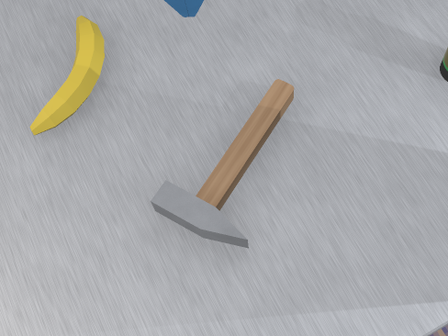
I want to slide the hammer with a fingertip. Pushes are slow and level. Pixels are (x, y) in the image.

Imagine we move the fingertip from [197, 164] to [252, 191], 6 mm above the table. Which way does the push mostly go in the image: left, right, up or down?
right

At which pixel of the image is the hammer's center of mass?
[200, 207]

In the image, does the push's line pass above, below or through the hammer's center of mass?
Above it

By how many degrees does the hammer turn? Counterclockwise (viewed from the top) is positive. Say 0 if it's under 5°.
-43
